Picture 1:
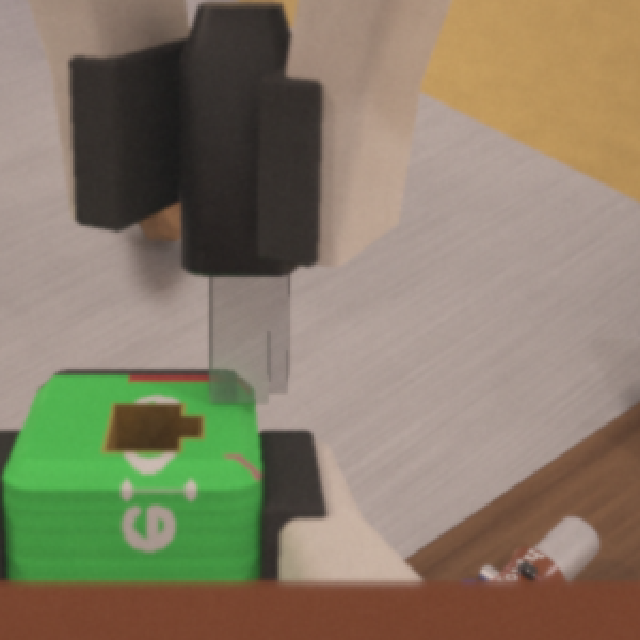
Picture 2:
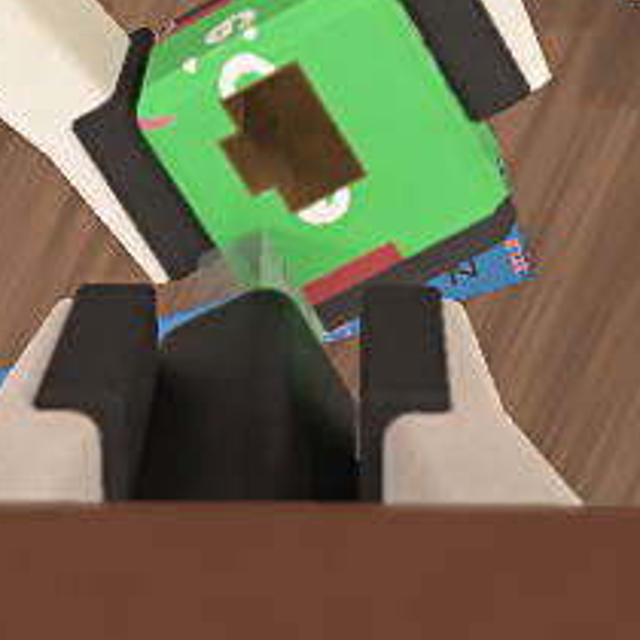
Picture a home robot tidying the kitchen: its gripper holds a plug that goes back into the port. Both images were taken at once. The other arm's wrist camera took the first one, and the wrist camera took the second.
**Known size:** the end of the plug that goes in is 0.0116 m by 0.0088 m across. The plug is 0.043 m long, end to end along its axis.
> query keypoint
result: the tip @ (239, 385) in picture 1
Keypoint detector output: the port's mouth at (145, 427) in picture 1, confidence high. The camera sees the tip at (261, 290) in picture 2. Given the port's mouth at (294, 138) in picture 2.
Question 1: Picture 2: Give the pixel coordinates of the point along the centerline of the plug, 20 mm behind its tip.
(255, 412)
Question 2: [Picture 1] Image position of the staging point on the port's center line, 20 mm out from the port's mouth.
(142, 243)
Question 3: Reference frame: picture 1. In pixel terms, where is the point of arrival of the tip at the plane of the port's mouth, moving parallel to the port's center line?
(239, 387)
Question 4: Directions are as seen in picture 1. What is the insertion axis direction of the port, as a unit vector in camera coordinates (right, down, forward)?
[0.00, 0.98, 0.22]
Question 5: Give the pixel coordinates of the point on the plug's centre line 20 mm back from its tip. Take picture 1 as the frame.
(240, 216)
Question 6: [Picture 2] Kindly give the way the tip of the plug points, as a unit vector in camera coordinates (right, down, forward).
[-0.03, -0.29, 0.96]
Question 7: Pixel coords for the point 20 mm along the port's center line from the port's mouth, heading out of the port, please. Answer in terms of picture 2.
(293, 242)
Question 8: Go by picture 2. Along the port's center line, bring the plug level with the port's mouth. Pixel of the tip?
(261, 289)
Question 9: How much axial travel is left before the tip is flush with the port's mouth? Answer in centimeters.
0.0 cm
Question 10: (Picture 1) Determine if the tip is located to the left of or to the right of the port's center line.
Right
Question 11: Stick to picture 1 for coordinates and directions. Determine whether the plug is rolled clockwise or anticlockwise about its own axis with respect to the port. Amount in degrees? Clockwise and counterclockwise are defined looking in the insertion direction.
2° clockwise
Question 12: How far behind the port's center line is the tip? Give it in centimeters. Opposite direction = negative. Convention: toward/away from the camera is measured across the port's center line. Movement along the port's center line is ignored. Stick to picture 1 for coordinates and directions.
1.1
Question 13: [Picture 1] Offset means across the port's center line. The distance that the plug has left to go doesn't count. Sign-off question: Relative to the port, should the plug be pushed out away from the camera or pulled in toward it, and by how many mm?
In toward the camera, 11 mm
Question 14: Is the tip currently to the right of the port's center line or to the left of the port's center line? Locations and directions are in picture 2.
Left
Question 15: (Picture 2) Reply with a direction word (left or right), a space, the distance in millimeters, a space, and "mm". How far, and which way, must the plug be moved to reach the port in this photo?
right 3 mm
